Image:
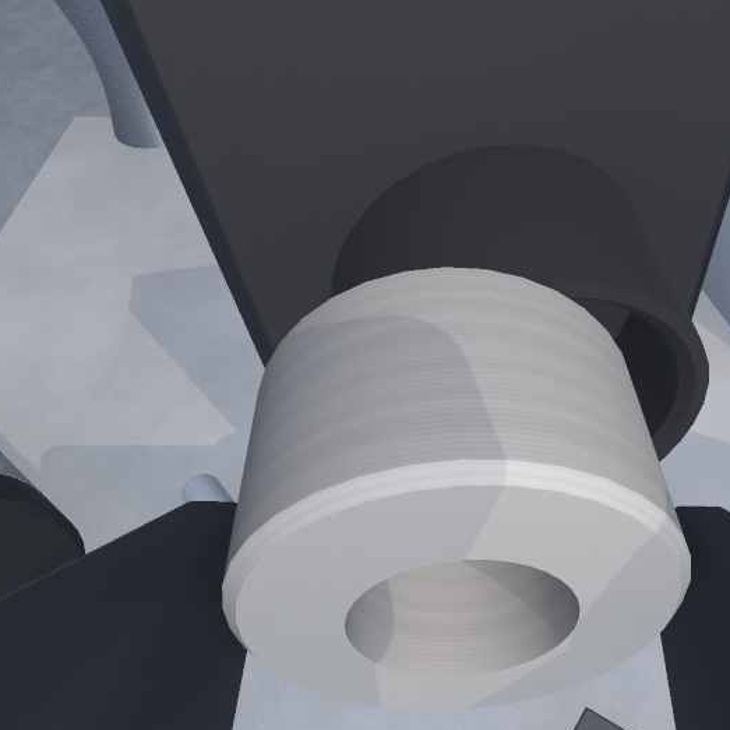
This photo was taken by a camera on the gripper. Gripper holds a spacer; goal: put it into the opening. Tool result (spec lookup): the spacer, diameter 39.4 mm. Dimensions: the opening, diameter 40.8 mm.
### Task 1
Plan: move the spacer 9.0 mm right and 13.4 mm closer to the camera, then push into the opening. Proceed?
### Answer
Not yet. That move goes the wrong way. Swing the spacer's tail end 4 degrees right and 8 degrees farther from the camera, pivoting on its leading end. Move the spacer 9.0 mm right and 13.4 mm farther from the camera. Then guide it straight in.
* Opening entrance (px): (528, 431)
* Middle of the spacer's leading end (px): (449, 432)
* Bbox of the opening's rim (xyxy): [369, 309, 682, 514]
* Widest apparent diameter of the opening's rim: 320 px
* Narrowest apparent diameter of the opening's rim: 193 px
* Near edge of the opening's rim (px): (510, 316)
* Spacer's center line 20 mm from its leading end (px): (461, 592)
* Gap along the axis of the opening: 7.6 mm
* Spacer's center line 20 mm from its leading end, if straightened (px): (481, 603)
